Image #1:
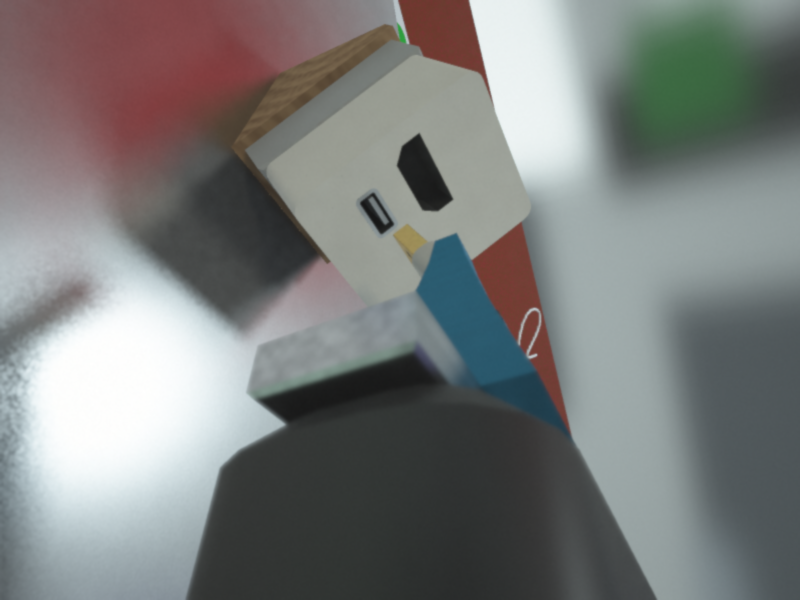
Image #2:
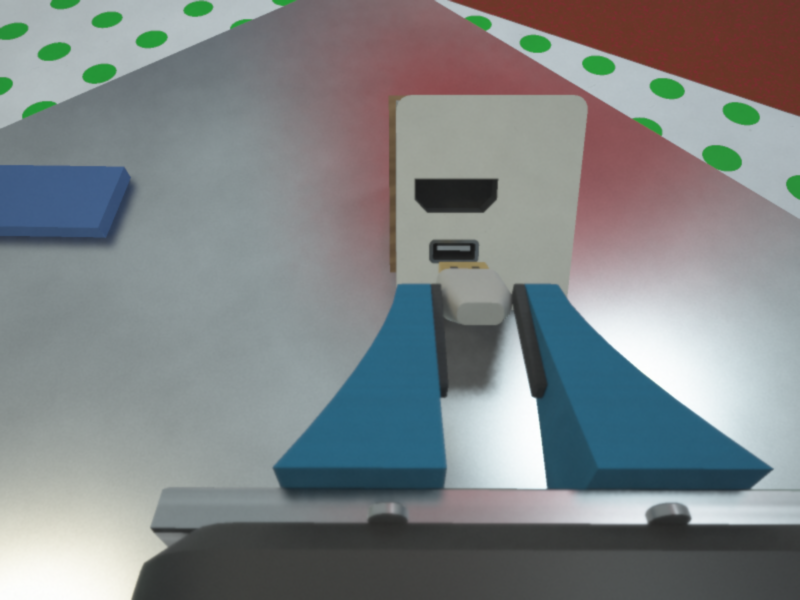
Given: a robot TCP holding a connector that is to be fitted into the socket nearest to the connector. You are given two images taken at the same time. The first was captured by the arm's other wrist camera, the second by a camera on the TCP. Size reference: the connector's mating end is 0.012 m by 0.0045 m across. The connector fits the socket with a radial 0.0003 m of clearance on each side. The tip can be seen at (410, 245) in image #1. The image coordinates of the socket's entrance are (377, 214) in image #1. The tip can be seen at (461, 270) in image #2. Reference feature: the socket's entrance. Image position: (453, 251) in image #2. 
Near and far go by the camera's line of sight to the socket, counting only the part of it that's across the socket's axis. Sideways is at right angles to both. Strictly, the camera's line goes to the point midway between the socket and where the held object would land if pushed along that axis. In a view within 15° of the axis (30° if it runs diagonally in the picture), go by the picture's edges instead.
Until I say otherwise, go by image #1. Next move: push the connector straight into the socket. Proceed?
Yes. It's lined up and straight, so push it straight in.

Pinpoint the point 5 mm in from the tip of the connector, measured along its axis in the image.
(419, 254)

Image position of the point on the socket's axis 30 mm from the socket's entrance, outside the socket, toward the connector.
(427, 261)

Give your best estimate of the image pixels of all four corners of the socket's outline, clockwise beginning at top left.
(358, 202), (373, 191), (395, 224), (381, 235)

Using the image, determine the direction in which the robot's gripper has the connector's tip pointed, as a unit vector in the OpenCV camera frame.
[-0.42, -0.49, 0.76]

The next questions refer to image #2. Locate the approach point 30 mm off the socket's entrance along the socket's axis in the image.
(465, 279)

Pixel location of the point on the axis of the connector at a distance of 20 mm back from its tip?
(471, 293)

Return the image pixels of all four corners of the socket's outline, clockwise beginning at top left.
(432, 243), (475, 243), (474, 259), (432, 259)

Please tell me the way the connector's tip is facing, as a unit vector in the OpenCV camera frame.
[0.01, -0.31, 0.95]

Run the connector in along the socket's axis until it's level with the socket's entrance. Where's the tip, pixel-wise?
(453, 251)

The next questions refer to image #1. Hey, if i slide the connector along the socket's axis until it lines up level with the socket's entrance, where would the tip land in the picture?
(377, 214)
